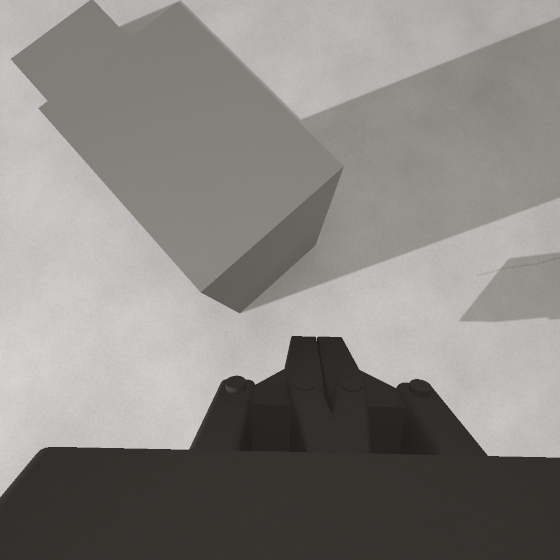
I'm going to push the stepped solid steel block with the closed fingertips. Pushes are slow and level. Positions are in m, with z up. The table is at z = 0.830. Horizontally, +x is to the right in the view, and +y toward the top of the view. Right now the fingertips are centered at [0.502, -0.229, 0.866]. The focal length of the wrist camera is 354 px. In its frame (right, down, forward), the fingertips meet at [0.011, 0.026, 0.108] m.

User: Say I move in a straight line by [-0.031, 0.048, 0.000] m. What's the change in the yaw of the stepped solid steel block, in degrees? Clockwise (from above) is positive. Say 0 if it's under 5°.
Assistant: 0

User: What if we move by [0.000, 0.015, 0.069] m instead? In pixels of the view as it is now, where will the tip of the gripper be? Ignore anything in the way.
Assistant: [366, 280]

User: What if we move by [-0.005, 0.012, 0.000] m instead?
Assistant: [297, 326]

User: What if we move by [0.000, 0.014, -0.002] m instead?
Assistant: [313, 319]

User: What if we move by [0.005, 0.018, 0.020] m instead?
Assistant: [341, 298]

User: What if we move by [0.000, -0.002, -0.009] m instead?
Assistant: [312, 370]

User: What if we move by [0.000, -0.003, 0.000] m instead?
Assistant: [315, 377]

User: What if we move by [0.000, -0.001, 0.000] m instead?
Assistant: [316, 368]

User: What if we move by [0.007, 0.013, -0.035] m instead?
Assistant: [325, 324]
